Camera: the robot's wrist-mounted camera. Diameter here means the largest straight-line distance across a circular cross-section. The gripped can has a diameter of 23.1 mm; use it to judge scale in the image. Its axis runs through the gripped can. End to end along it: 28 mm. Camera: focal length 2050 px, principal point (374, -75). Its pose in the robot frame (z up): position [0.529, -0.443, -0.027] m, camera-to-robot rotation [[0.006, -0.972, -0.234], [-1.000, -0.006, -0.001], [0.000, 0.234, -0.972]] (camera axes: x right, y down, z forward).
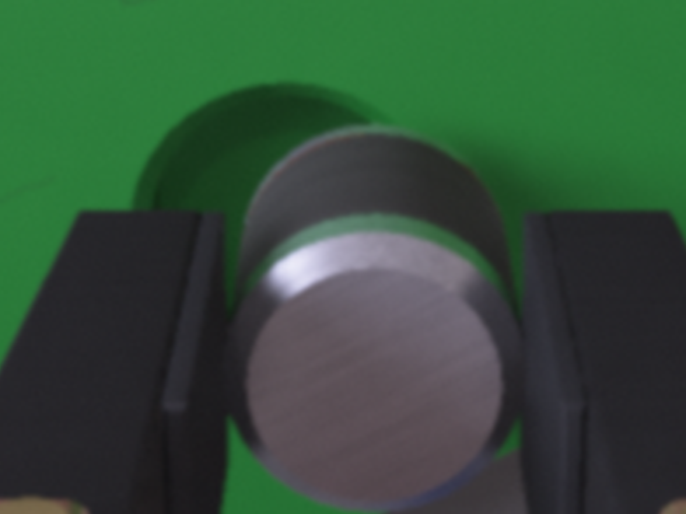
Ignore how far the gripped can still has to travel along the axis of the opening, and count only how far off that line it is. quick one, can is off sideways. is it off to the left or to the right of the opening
to the right

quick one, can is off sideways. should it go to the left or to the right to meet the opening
to the left

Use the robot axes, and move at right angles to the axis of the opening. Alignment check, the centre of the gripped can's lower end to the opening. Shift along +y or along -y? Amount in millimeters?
7.7 mm +y

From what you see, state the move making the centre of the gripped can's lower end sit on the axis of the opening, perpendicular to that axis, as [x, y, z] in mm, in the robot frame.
[0.0, 7.7, 0.0]

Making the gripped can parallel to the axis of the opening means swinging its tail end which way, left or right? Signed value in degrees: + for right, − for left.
0

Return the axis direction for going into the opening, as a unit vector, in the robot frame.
[0.00, 0.00, -1.00]

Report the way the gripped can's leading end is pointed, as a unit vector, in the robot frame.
[0.00, 0.00, -1.00]
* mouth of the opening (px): (288, 234)
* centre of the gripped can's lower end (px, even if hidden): (374, 241)
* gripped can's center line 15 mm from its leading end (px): (374, 311)
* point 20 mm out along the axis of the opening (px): (277, 329)
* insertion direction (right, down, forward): [0.00, -0.23, 0.97]
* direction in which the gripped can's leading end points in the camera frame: [0.00, -0.23, 0.97]
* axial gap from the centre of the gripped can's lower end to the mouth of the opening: 1.5 mm
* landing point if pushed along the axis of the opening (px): (374, 234)
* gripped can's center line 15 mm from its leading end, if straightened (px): (374, 311)
